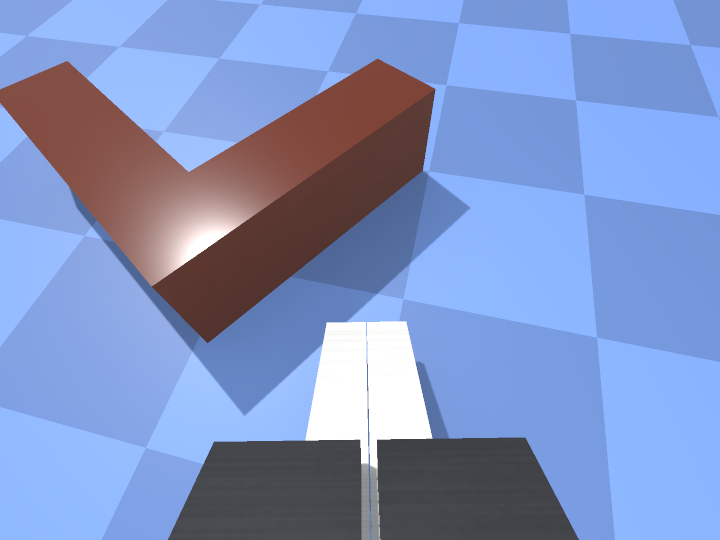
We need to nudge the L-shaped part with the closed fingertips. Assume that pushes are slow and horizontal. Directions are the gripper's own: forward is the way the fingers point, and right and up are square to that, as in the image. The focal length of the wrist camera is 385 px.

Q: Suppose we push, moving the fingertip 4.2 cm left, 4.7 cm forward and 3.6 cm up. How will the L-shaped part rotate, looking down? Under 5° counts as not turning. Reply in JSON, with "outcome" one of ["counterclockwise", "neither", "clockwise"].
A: {"outcome": "counterclockwise"}

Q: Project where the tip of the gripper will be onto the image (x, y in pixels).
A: [239, 174]

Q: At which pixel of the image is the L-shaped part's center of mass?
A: [214, 182]

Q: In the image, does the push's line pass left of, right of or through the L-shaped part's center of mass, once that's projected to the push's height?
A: Right of it
